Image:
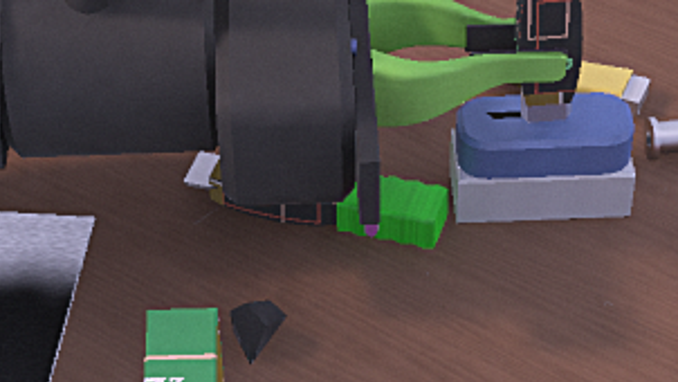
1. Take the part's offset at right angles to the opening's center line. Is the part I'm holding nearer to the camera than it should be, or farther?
It's nearer than it should be.
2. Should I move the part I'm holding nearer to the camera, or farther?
I should move it farther.
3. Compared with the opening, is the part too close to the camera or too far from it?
Too close
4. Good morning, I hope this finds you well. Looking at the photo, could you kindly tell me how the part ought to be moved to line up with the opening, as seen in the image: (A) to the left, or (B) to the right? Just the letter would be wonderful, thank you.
A
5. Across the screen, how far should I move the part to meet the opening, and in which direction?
10.9 mm to the left
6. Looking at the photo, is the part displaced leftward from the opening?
No
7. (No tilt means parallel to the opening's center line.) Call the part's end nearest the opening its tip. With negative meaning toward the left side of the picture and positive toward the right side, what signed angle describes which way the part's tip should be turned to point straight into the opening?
-3°
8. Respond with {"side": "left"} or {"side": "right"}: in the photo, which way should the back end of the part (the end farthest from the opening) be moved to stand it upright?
{"side": "right"}
